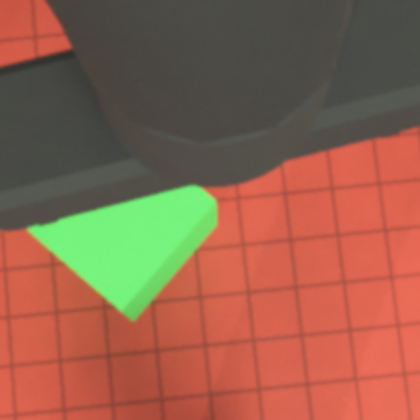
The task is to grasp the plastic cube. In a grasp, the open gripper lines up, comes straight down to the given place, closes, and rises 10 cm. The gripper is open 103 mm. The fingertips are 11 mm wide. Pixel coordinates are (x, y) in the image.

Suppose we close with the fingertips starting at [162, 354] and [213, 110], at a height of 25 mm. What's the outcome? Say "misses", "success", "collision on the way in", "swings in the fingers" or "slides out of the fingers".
slides out of the fingers
